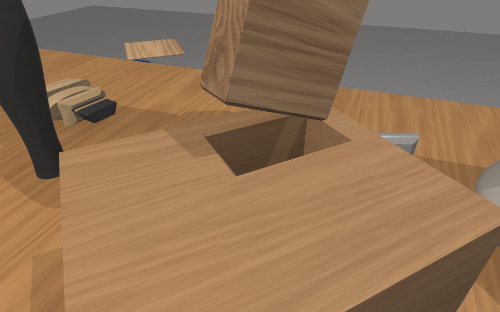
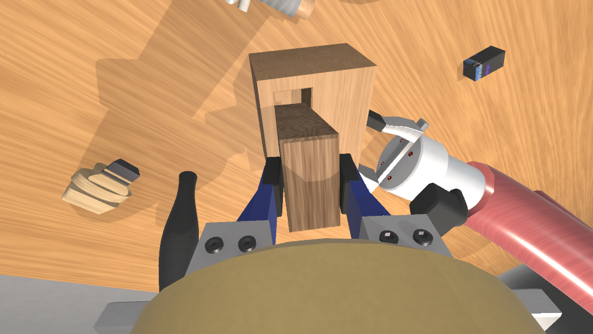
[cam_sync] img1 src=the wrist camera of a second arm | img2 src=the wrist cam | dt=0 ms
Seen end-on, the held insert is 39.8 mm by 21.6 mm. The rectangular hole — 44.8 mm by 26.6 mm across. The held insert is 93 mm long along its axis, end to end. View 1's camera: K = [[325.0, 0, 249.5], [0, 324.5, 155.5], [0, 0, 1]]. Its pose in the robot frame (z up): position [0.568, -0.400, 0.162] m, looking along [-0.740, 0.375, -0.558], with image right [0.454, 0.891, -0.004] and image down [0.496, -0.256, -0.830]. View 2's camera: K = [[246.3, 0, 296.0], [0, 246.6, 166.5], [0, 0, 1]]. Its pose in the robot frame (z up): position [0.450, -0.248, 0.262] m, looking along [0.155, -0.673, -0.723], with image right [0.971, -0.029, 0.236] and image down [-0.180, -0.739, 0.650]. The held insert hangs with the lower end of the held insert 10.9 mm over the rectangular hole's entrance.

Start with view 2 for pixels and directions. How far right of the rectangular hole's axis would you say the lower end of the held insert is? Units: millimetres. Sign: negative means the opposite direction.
-5.4

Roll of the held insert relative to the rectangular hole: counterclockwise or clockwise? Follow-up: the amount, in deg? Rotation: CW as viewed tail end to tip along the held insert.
Clockwise, 1 degree

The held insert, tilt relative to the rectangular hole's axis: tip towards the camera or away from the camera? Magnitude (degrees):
Away, 22 degrees

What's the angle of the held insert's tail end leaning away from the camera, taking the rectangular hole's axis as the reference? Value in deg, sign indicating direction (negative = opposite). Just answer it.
-22

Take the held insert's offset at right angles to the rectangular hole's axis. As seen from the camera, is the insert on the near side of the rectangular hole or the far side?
far

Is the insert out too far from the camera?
Yes
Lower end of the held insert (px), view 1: (263, 105)
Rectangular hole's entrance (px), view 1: (278, 136)
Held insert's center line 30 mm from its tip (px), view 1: (289, 13)
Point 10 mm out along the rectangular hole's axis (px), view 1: (279, 110)
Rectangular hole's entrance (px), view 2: (294, 118)
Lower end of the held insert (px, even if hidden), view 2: (292, 131)
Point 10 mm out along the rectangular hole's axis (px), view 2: (297, 125)
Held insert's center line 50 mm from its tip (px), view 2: (299, 153)
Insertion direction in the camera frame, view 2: [-0.24, -0.65, 0.72]
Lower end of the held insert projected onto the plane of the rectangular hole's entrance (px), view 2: (288, 123)
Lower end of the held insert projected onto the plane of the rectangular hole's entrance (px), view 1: (263, 133)
